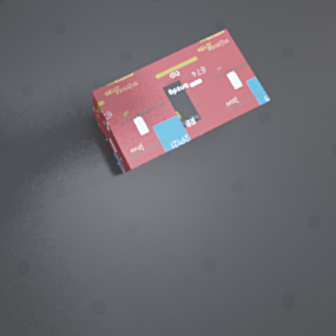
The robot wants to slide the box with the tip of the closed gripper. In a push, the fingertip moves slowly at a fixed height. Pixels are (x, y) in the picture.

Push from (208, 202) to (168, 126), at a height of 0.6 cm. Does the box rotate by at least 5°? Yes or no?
No

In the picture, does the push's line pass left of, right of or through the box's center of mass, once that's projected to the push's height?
Through it

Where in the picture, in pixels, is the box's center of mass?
(169, 109)

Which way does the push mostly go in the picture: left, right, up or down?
up
